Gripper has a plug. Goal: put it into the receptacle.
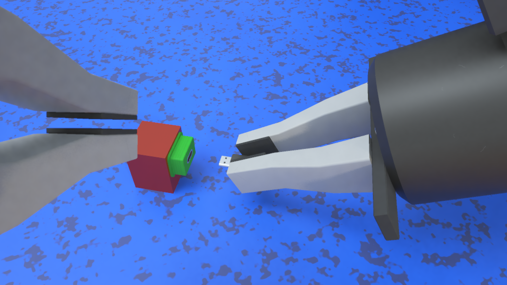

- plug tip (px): (220, 160)
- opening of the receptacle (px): (189, 156)
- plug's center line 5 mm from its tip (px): (228, 162)
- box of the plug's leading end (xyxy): [218, 155, 221, 166]
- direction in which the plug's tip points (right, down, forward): [-0.98, -0.14, 0.13]
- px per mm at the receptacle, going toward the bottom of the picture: 1.6
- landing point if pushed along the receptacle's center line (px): (189, 156)
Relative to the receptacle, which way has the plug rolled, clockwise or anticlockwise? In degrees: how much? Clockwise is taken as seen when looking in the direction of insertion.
Unclear from this view: somewhere between 26.0 deg clockwise and 10.0 deg anticlockwise. A closer look or another angle would help.
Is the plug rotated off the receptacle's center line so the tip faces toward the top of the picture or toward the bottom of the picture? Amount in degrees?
up, 0.1 deg
